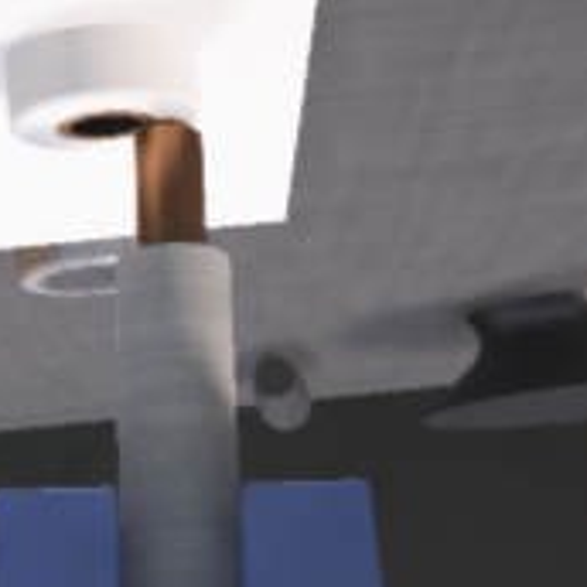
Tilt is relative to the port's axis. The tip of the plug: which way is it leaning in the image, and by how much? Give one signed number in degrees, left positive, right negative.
-4°
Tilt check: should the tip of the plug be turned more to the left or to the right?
left
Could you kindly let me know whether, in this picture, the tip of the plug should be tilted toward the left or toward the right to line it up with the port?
The tip should be tilted toward the left.
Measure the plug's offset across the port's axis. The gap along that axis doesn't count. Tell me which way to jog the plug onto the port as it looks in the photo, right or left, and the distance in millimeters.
Left, 4.8 millimeters
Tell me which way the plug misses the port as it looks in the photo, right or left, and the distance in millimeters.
Right, 4.8 millimeters
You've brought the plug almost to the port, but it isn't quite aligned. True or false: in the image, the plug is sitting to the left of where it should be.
False
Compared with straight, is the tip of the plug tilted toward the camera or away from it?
The tip is tilted 6° away from the camera.
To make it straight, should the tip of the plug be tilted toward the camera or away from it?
The tip should be tilted 6° toward the camera.
